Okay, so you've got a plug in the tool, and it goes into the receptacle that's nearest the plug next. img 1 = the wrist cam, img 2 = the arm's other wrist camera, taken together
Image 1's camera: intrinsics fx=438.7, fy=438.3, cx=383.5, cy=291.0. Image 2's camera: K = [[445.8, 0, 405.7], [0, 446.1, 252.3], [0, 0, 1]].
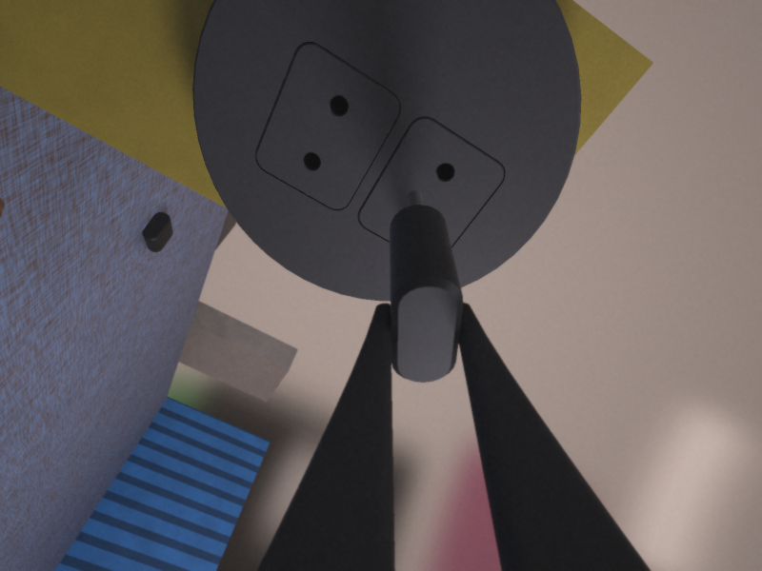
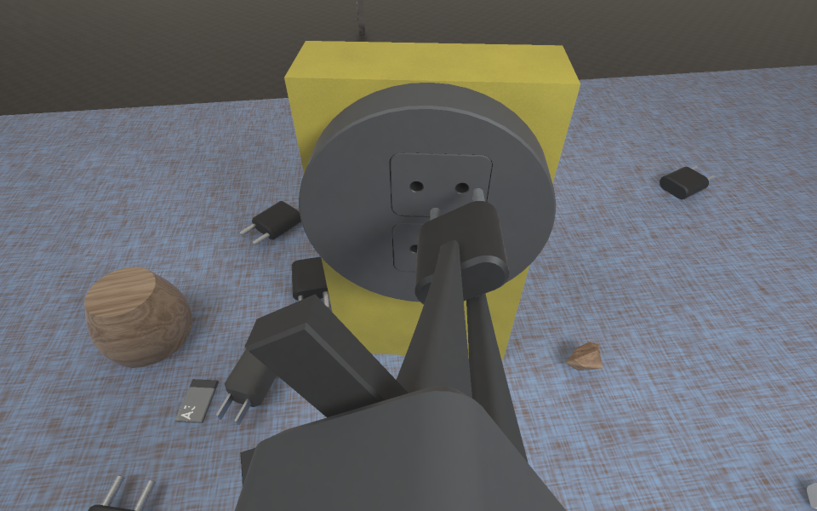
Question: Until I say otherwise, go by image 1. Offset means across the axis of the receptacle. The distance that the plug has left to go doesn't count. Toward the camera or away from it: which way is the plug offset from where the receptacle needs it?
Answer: Away

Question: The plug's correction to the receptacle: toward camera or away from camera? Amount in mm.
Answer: Toward camera, 6 mm.

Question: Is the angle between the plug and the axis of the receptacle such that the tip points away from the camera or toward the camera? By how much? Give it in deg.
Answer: toward, 4°

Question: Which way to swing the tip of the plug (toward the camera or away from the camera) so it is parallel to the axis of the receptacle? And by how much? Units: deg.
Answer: away, 4°

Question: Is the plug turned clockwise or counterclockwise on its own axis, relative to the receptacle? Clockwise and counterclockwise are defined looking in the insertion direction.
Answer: counterclockwise

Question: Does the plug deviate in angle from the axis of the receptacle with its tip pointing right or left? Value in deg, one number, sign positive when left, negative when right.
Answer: 6

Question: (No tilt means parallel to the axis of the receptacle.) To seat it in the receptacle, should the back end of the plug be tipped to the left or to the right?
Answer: left

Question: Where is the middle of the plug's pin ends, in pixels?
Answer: (413, 224)

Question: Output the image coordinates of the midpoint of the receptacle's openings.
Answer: (428, 197)

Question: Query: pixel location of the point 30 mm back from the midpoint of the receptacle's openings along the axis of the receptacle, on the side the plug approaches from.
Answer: (425, 240)

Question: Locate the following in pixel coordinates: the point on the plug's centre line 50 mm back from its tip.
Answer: (425, 337)

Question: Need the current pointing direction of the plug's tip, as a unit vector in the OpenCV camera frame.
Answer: [0.00, -0.61, 0.79]

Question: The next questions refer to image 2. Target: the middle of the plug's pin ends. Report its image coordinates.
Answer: (456, 202)

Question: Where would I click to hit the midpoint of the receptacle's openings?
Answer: (439, 187)

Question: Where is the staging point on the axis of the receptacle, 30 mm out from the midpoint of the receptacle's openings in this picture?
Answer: (438, 237)

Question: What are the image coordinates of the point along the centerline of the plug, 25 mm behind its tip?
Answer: (458, 238)

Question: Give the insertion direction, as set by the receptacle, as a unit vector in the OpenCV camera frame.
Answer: [0.06, -0.71, 0.70]

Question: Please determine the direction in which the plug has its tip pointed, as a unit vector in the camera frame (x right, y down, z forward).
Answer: [0.06, -0.62, 0.78]

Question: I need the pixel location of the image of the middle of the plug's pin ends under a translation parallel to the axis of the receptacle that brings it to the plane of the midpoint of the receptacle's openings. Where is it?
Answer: (455, 189)

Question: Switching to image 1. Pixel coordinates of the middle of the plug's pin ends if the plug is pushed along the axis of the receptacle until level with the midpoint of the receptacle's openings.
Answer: (415, 213)

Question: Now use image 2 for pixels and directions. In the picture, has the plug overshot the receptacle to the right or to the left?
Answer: It has overshot to the right.

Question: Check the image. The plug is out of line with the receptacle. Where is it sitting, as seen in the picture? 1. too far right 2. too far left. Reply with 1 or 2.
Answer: 1
